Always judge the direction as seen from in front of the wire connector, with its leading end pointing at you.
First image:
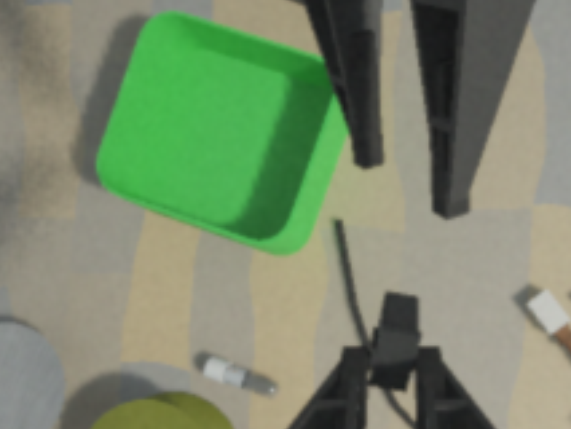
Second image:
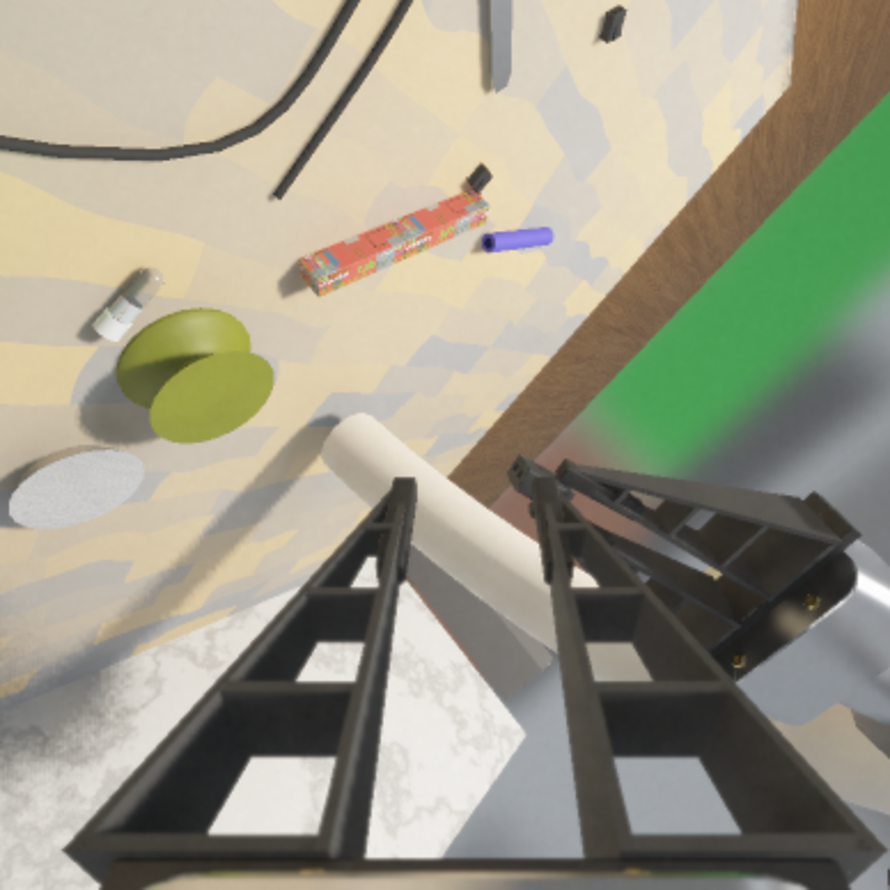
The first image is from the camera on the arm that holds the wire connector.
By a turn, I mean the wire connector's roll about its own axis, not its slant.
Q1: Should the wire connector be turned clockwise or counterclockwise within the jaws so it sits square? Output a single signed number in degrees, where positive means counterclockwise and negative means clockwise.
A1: -11
